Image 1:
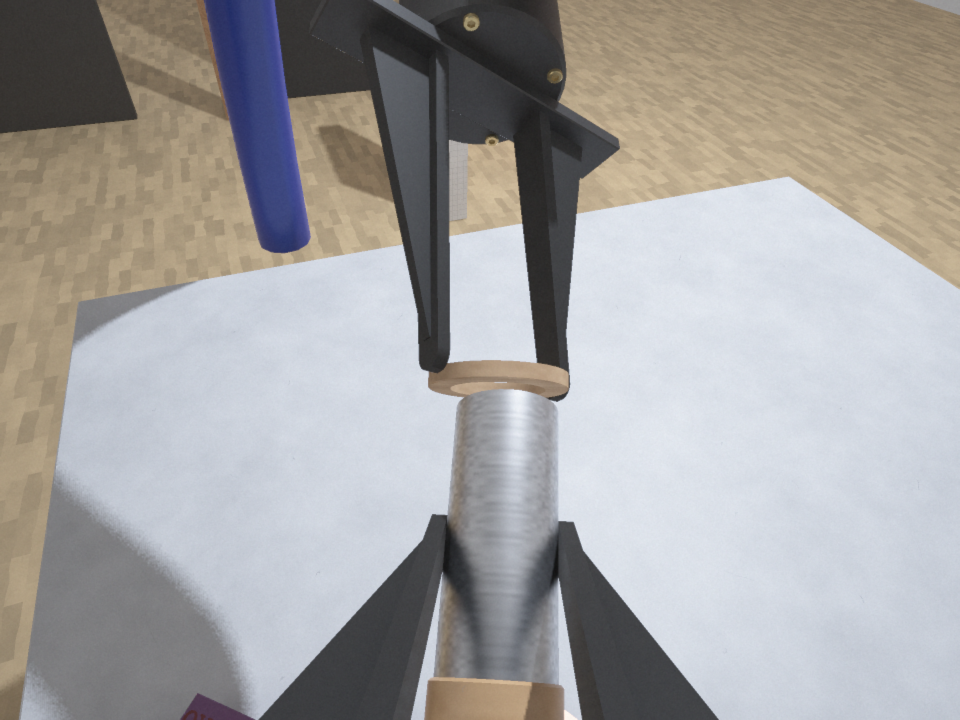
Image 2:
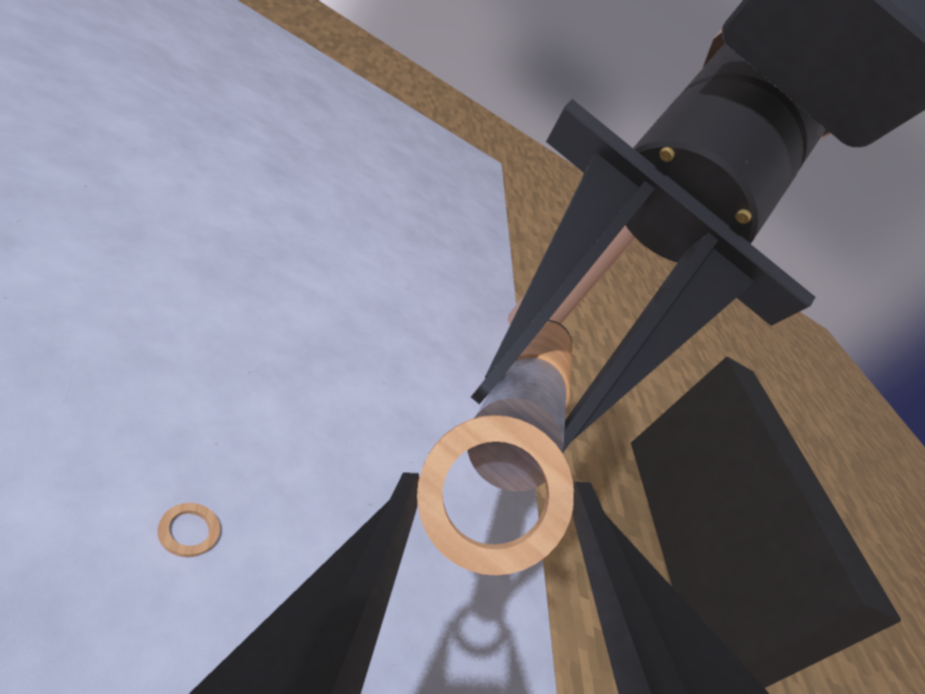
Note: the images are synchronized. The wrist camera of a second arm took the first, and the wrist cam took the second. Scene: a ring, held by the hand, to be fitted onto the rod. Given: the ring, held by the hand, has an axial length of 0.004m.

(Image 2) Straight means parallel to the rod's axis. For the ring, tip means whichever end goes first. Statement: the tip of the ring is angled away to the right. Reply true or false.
false
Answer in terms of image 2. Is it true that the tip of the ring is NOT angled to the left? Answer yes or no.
no
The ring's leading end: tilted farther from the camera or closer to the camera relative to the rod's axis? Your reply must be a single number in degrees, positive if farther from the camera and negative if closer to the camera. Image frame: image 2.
15
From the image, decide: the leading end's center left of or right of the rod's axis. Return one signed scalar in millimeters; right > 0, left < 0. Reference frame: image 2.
-1.0
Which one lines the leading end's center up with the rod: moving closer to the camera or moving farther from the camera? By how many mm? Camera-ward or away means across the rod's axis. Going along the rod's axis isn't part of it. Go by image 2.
9.2 mm closer
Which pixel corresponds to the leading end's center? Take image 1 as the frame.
(498,390)
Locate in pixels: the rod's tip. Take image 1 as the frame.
(507,411)
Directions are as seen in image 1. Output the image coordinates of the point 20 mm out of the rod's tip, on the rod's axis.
(510,341)
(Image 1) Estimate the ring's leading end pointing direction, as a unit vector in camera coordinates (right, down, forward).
[-0.02, 0.98, -0.20]
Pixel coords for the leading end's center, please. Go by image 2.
(494,491)
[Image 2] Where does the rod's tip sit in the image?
(514,445)
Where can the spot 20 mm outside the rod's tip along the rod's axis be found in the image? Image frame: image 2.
(504,474)
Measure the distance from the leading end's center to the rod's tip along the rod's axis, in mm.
10.1
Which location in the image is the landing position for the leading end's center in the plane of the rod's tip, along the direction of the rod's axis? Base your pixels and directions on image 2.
(499,476)
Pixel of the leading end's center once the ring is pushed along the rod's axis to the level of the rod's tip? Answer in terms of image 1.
(496,425)
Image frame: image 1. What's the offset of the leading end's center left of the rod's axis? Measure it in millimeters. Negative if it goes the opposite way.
2.6
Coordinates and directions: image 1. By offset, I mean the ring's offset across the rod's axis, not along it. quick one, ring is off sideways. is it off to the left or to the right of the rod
to the left
